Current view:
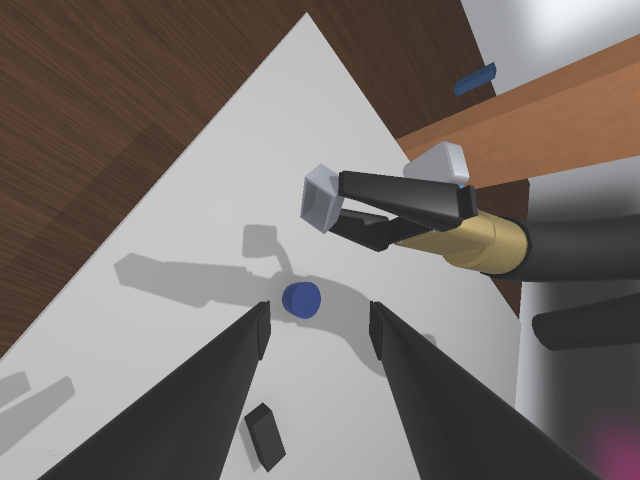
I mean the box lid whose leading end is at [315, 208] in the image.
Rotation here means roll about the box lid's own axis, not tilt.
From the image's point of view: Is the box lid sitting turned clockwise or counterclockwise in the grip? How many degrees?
Counterclockwise, 24 deg
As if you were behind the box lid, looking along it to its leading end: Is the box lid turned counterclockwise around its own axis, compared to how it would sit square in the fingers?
No
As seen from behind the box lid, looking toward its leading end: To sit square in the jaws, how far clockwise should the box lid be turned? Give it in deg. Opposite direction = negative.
-24
